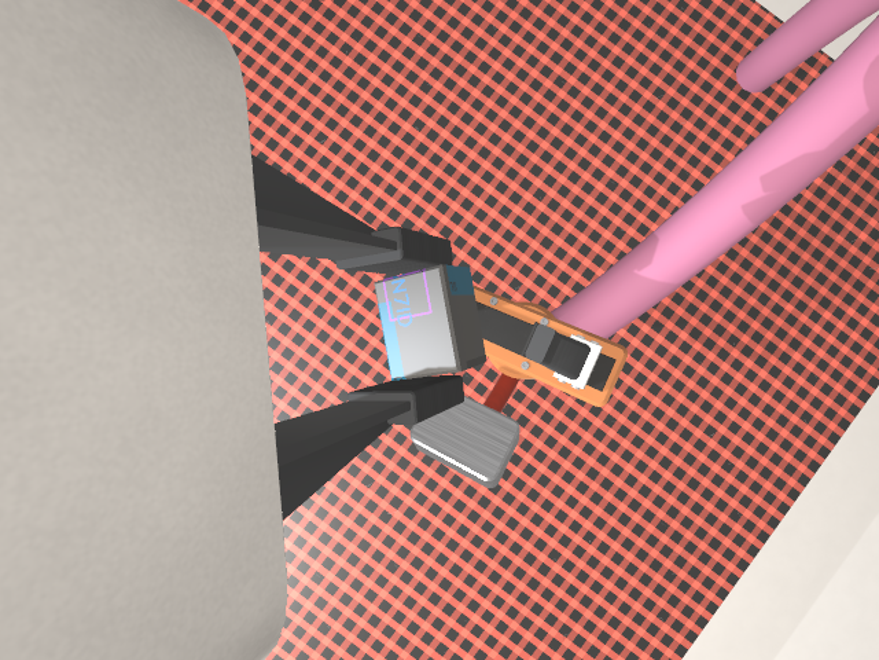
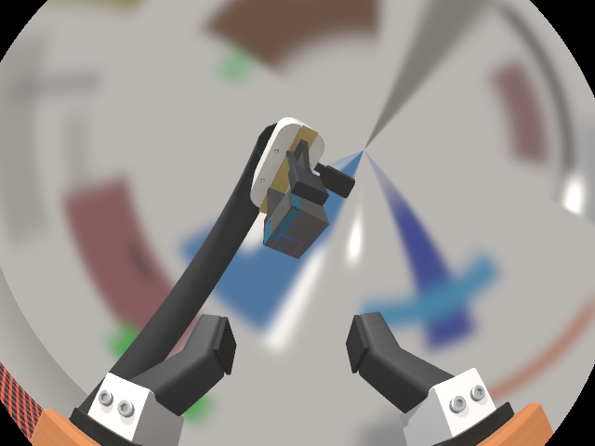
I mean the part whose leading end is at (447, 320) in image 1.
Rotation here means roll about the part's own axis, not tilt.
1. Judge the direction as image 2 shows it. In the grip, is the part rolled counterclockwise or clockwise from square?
Clockwise

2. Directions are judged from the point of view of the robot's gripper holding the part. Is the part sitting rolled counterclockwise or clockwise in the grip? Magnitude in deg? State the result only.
5° counterclockwise

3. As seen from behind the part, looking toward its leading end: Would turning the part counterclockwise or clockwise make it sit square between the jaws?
Clockwise

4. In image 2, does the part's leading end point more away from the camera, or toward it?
Toward
